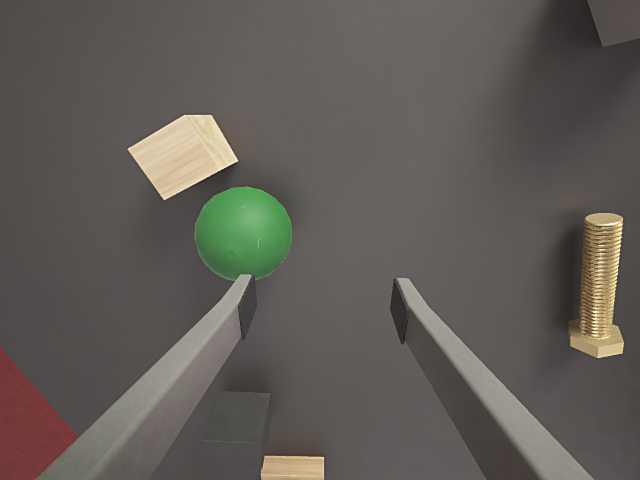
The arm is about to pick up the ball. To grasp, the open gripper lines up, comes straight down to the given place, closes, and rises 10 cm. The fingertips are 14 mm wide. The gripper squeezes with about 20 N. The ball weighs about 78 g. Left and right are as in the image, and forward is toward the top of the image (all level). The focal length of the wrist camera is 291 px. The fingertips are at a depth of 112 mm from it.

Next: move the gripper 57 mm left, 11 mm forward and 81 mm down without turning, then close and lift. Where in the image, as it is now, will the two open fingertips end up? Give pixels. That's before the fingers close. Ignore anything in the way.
(192, 203) and (275, 205)

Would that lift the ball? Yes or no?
No

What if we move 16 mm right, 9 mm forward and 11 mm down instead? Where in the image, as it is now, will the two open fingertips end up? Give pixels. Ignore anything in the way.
(300, 256) and (428, 259)

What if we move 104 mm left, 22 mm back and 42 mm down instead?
(90, 278) and (183, 281)
